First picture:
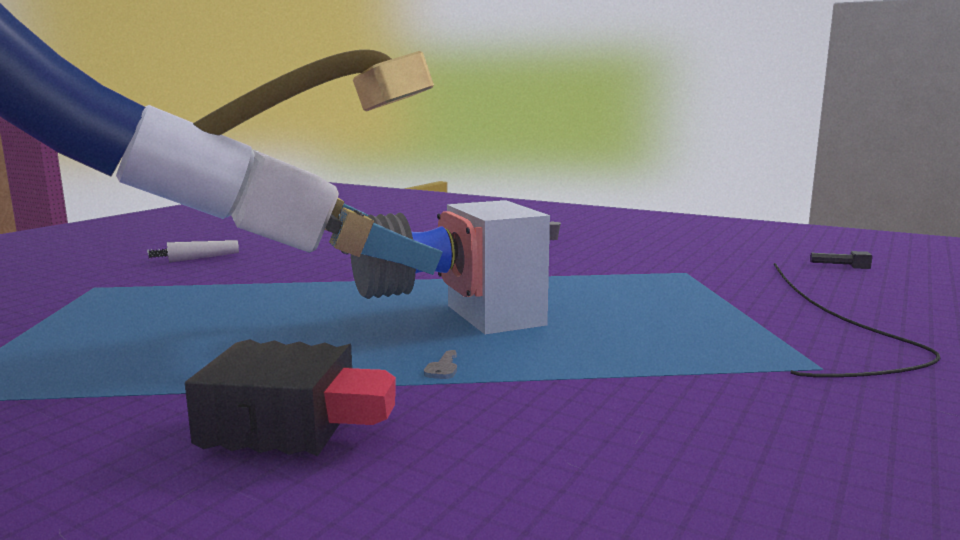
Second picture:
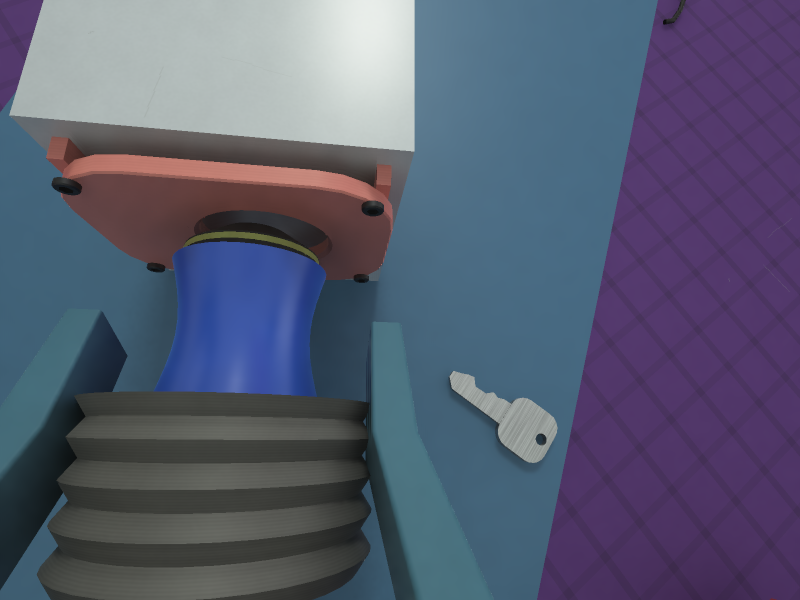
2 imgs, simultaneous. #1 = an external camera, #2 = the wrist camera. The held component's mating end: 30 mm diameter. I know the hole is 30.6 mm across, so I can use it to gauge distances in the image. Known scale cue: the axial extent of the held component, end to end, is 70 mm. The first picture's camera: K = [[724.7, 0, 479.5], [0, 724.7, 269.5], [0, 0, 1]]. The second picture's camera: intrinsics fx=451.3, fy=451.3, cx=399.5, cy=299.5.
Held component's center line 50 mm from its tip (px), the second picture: (232, 459)
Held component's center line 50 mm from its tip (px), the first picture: (387, 255)
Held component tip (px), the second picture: (256, 236)
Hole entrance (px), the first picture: (456, 254)
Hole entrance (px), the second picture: (265, 241)
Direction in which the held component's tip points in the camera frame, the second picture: [0.01, -0.96, 0.28]

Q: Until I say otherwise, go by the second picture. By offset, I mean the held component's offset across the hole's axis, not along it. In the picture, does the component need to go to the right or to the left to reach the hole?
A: It needs to go to the right.

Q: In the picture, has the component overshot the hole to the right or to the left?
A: It has overshot to the left.
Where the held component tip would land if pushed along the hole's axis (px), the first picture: (455, 248)

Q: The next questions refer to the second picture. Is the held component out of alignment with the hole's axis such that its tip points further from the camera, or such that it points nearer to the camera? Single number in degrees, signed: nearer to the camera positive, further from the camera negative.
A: 0
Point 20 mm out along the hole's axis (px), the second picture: (257, 320)

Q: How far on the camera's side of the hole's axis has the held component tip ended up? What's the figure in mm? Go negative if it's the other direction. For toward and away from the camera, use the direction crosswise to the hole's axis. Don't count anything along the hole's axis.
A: 4

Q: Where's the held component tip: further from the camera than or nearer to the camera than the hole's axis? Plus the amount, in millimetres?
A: Nearer, 4 mm
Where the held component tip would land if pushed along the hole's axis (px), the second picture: (256, 234)
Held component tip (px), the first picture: (454, 248)
